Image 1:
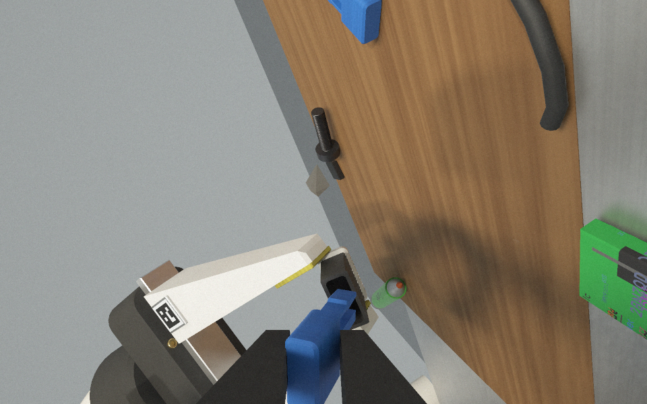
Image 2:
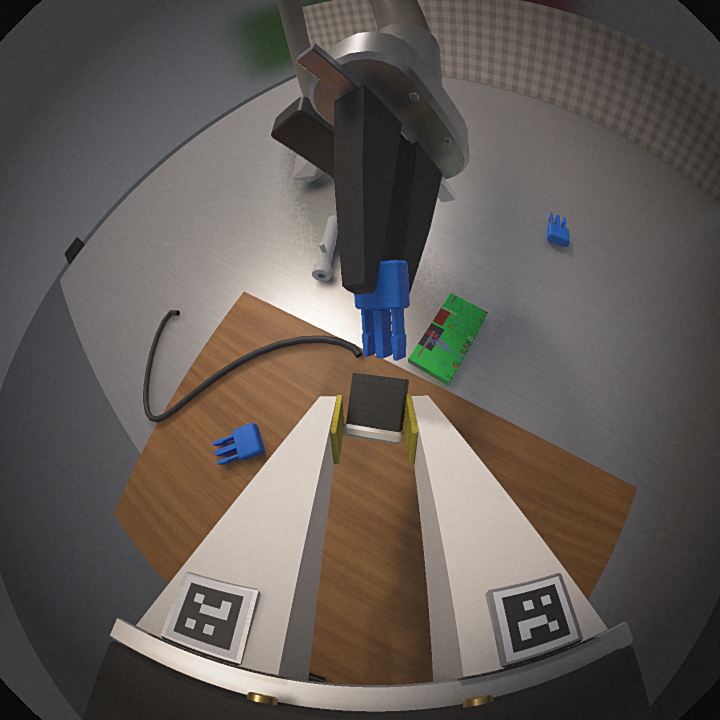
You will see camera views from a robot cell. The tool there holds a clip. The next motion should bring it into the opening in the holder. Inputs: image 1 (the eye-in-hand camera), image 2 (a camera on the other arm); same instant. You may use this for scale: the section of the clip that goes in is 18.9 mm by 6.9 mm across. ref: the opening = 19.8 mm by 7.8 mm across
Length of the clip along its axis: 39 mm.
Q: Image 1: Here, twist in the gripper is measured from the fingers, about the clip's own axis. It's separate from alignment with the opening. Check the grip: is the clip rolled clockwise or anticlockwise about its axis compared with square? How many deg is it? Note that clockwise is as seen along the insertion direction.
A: 1° anticlockwise

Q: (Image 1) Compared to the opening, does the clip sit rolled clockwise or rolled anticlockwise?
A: clockwise

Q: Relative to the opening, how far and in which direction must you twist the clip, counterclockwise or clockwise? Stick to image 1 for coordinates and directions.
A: Twist it 23° counterclockwise.

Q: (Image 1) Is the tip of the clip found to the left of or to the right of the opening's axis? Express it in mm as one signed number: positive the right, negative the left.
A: +0.1

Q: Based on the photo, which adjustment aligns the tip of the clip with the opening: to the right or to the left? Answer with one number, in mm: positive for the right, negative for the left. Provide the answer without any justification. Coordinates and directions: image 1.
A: -0.1

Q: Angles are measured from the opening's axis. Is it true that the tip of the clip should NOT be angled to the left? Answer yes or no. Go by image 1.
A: no

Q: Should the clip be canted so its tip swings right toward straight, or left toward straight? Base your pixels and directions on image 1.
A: Left

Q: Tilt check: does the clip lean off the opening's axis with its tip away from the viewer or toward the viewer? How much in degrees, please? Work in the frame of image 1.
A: 0°

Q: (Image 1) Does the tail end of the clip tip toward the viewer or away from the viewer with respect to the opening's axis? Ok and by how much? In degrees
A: 0°
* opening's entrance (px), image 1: (345, 301)
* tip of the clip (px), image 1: (346, 312)
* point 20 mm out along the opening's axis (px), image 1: (348, 327)
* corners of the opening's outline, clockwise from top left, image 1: (324, 282), (344, 274), (365, 320), (345, 328)
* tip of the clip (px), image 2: (384, 356)
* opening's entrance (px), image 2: (381, 376)
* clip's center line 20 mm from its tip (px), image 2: (381, 309)
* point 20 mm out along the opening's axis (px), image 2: (387, 329)
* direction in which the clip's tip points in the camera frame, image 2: [0.07, 0.97, 0.25]
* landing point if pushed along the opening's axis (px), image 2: (382, 376)
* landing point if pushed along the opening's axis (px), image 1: (345, 302)

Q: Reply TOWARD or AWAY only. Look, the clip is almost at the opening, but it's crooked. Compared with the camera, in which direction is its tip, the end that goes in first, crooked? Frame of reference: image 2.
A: AWAY

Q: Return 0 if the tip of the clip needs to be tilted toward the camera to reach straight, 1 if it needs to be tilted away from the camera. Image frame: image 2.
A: 0
